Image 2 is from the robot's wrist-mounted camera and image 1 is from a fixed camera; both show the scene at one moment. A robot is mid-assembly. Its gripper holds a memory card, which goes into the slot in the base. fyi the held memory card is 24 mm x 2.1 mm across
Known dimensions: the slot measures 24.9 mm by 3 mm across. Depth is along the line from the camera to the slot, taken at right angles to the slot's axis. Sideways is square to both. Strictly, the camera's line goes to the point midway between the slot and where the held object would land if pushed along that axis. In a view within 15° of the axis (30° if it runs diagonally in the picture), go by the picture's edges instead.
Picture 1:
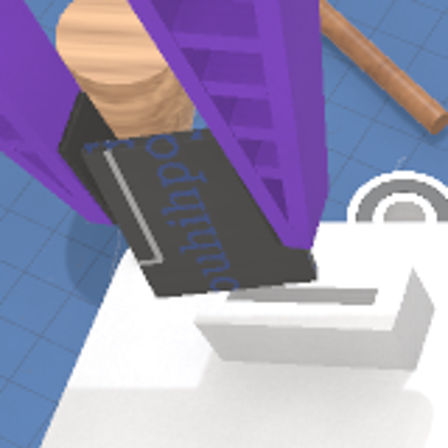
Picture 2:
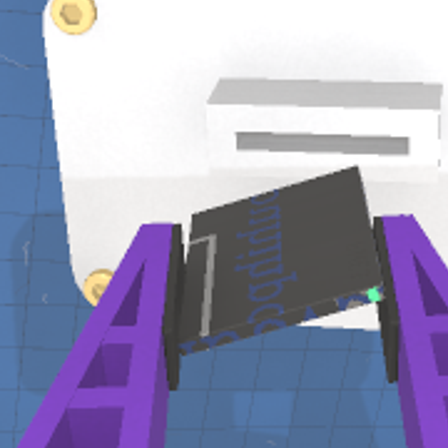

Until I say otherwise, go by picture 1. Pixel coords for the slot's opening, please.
[300, 294]
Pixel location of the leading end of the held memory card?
[237, 285]
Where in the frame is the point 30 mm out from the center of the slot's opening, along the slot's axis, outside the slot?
[215, 163]
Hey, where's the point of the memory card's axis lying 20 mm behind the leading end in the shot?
[198, 197]
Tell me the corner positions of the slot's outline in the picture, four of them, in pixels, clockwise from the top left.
[231, 284], [379, 288], [373, 305], [225, 300]
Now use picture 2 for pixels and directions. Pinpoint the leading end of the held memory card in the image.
[276, 195]
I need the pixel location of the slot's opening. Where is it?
[321, 143]
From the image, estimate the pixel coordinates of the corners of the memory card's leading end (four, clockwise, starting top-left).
[192, 213], [357, 164], [362, 177], [197, 226]
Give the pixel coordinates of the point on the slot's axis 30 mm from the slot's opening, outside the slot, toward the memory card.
[292, 247]
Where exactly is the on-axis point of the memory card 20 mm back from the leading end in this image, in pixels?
[279, 267]
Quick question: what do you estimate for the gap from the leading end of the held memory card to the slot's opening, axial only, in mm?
8
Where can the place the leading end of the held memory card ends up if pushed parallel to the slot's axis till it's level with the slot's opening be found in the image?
[285, 169]
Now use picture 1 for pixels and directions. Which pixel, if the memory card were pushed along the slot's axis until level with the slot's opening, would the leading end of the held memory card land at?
[260, 318]
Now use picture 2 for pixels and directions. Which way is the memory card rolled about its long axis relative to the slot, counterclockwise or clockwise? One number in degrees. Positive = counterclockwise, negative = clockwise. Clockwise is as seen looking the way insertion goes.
16
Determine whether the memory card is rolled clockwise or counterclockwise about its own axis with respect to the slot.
counterclockwise
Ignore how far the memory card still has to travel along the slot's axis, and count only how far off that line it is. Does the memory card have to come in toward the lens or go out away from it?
in
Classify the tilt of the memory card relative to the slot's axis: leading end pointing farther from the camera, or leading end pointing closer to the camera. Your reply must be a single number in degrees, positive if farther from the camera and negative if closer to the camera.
4
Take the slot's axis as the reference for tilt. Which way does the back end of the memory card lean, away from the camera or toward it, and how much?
Toward the camera, 4 degrees.
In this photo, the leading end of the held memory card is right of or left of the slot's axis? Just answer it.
left
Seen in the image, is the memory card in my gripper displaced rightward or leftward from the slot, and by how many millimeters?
Leftward, 4 mm
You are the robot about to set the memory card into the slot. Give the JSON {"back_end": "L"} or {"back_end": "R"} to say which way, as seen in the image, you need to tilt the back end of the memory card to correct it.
{"back_end": "L"}
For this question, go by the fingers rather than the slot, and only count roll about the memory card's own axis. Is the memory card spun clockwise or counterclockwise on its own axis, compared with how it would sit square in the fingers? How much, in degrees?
16° counterclockwise
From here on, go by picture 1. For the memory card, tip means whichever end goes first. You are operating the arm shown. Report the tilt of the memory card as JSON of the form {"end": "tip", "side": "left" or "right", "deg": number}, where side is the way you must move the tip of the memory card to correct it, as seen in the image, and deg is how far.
{"end": "tip", "side": "right", "deg": 7}
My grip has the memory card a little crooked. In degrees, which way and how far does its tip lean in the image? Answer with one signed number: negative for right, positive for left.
7°
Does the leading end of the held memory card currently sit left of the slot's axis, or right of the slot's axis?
left
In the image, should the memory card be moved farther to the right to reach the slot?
Yes
